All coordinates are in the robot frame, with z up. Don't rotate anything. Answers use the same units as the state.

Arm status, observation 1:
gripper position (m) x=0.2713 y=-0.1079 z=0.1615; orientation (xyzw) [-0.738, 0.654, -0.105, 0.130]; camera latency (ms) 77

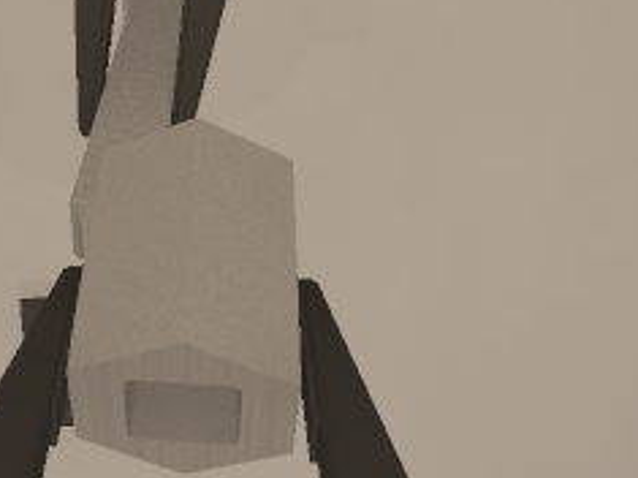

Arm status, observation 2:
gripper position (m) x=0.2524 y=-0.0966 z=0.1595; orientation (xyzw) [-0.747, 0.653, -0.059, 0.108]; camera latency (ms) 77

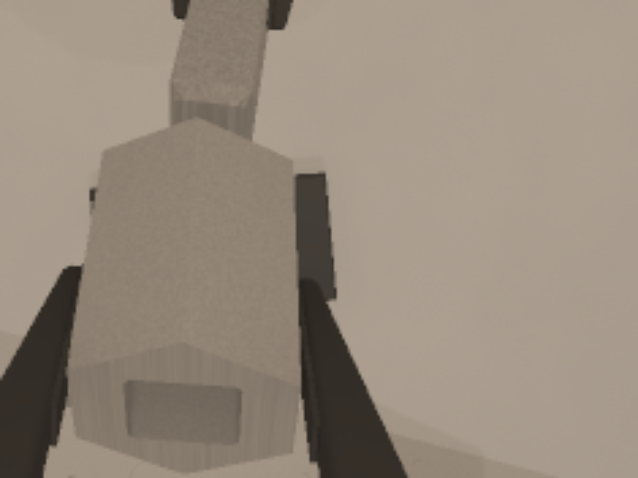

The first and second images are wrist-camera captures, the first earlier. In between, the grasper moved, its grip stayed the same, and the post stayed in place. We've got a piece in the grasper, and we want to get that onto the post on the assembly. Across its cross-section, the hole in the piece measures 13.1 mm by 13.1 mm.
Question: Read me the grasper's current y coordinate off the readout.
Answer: -0.0966 m
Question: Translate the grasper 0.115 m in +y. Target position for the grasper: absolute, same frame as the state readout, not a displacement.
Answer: x=0.2524 y=0.0184 z=0.1595
